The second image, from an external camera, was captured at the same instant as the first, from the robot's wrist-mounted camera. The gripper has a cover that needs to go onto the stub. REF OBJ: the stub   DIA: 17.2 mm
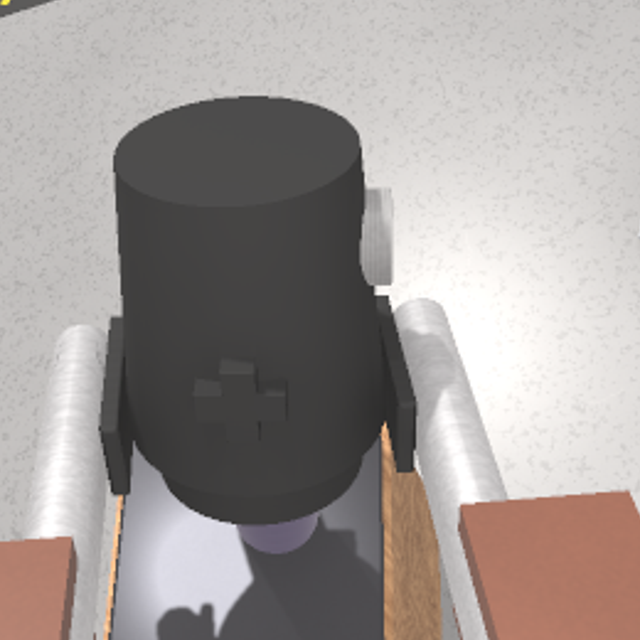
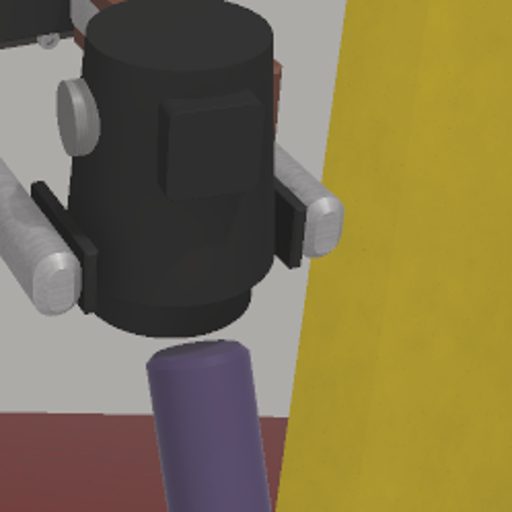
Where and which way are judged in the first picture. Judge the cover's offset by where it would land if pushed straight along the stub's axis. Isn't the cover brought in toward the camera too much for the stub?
Yes
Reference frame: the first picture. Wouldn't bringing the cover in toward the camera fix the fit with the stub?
No
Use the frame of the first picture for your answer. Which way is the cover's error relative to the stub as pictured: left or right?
Left
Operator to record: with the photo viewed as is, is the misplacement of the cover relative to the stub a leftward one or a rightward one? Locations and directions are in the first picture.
Leftward
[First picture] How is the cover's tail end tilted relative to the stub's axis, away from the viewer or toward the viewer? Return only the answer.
Away
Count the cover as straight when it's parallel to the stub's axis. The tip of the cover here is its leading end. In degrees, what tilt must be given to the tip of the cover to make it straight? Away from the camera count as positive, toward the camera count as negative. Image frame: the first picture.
+27°
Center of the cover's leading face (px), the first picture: (261, 453)
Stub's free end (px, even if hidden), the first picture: (266, 395)
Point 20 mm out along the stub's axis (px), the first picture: (261, 335)
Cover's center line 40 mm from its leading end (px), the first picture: (241, 206)
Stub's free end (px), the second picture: (196, 349)
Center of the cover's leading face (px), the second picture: (166, 291)
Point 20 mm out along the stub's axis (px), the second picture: (179, 230)
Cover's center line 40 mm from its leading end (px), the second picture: (176, 77)
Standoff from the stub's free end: 8.5 mm
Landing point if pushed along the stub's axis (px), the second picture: (173, 339)
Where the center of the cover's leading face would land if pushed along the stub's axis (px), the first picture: (263, 474)
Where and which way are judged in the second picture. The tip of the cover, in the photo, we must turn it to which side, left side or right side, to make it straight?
right
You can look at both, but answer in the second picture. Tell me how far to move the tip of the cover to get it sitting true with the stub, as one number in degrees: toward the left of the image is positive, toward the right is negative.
-9°
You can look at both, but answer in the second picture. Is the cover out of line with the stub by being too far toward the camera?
No
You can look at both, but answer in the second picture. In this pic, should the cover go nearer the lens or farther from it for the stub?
Nearer
